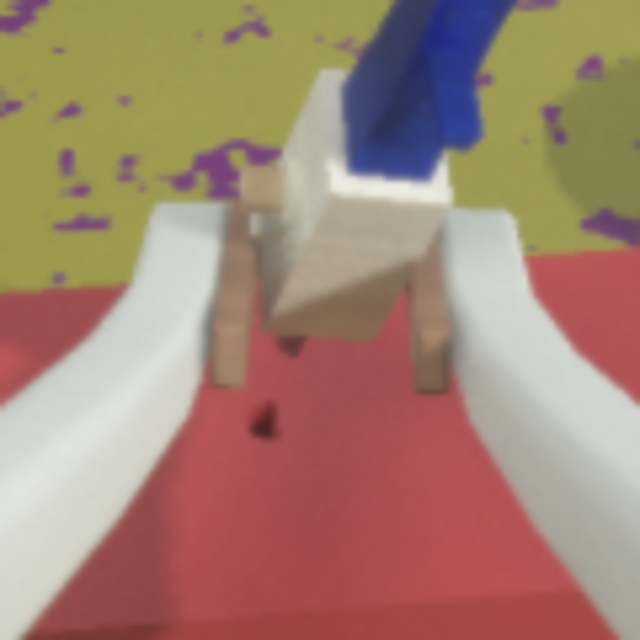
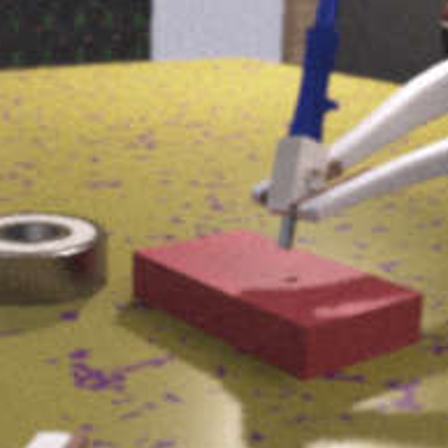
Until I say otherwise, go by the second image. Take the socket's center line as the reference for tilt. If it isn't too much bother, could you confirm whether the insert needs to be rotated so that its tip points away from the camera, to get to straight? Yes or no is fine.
Yes
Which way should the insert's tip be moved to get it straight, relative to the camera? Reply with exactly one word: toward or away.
away
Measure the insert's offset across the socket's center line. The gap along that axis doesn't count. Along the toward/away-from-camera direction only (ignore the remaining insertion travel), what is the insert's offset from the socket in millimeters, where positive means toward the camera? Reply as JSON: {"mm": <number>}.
{"mm": -0.9}
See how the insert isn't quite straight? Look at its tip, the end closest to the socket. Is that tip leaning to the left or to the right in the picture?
Left
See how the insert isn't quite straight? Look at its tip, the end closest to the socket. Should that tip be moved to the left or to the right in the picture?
Right
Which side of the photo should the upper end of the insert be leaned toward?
The left.
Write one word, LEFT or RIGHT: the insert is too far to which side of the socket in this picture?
LEFT
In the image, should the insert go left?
No
